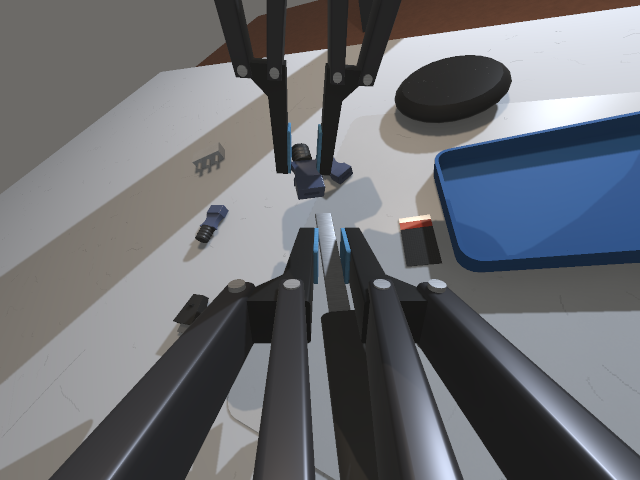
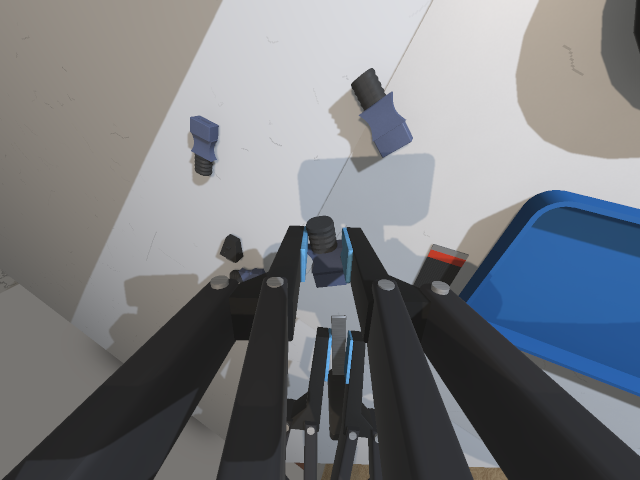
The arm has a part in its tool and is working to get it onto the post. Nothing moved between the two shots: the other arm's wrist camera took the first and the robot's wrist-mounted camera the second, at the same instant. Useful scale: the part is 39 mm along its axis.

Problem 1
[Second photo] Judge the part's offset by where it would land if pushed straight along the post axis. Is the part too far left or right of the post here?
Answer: left
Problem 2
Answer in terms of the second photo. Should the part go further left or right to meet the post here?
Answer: right
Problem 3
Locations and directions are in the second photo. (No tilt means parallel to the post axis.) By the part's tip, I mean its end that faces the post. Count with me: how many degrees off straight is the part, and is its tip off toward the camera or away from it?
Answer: 10 degrees, away from the camera.
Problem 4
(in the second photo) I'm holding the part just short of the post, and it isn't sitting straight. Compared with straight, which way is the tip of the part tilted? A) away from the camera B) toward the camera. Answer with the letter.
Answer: A
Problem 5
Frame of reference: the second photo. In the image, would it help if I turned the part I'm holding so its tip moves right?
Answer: No
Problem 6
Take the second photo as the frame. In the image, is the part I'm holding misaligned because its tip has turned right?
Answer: Yes
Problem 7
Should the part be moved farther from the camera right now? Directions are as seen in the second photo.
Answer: No
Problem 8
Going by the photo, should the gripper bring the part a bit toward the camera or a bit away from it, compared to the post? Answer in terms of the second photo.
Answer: A bit toward the camera, 4.6 mm.
